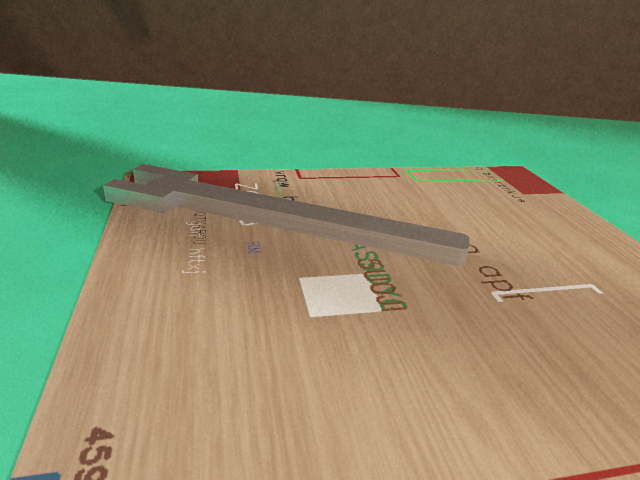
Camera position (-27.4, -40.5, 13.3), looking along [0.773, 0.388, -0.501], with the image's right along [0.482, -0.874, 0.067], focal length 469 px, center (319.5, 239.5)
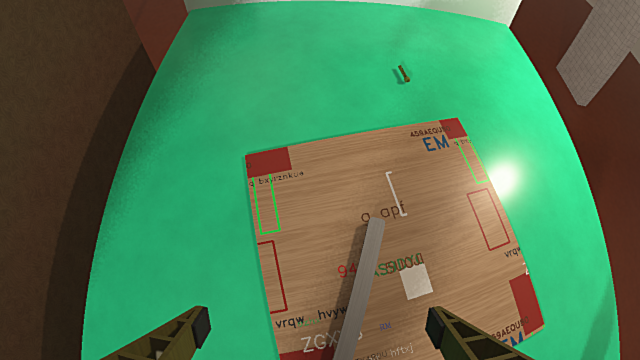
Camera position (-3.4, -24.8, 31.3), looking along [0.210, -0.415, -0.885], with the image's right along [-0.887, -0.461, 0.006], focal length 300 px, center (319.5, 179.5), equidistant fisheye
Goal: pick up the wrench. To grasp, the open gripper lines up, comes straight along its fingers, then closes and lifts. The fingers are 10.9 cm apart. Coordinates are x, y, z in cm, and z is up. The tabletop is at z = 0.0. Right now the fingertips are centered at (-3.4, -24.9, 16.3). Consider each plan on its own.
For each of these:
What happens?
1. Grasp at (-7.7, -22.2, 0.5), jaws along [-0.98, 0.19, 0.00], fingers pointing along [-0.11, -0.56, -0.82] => It slips out of the fingers as they lift.
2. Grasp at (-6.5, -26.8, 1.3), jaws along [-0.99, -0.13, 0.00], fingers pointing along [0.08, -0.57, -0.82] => It's held firmly, and lifts cleanly.
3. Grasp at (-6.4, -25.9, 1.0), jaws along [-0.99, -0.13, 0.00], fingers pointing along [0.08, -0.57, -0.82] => It's held firmly, and lifts cleanly.
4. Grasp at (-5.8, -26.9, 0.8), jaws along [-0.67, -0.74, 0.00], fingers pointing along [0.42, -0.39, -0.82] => It slips out of the fingers as they lift.
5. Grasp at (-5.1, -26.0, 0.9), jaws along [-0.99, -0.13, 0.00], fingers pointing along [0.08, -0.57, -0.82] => It's held firmly, and lifts cleanly.
